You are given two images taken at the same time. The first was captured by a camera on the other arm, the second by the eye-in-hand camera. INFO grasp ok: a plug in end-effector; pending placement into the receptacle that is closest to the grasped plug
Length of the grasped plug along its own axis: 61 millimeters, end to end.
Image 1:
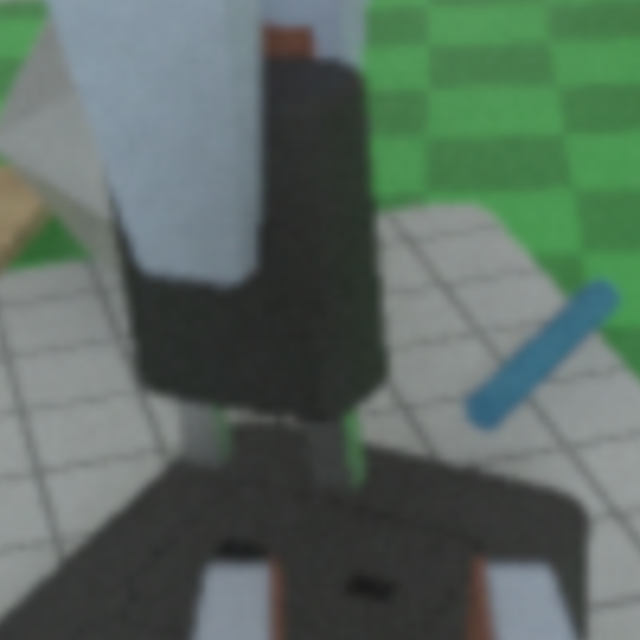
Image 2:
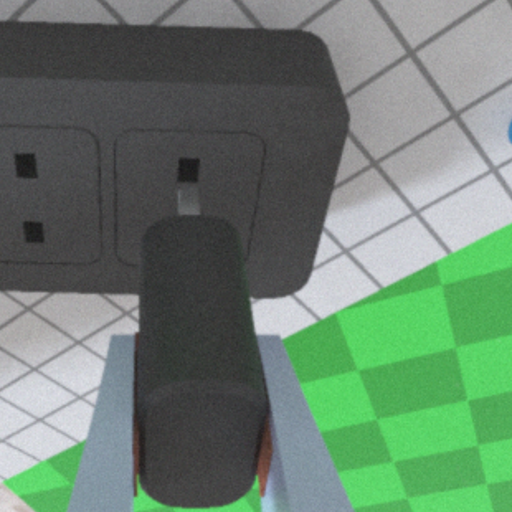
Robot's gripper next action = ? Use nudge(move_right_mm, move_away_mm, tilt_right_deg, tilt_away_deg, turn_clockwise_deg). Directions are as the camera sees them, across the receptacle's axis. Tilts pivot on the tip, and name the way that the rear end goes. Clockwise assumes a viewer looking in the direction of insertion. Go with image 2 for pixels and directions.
nudge(0.1, 4.3, -1, 3, 1)
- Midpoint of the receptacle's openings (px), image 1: (305, 569)
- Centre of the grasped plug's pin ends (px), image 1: (273, 471)
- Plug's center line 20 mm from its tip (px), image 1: (258, 350)
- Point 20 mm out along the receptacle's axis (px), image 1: (298, 456)
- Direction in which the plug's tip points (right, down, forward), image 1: [0.10, 0.89, 0.45]
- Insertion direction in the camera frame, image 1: [0.06, 0.87, 0.49]
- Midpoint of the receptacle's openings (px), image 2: (185, 205)
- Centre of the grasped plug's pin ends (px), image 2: (186, 235)
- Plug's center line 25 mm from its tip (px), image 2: (190, 309)
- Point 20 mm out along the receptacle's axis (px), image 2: (187, 258)
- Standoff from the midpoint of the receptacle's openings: 17 mm
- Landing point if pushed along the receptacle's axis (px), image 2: (184, 191)
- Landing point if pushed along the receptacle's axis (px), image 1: (279, 564)
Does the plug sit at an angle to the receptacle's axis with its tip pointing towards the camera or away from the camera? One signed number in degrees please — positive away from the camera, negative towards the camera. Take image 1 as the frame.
-2.6
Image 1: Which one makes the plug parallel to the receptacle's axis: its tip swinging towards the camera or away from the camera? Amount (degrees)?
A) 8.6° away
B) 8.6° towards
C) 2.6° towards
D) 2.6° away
D
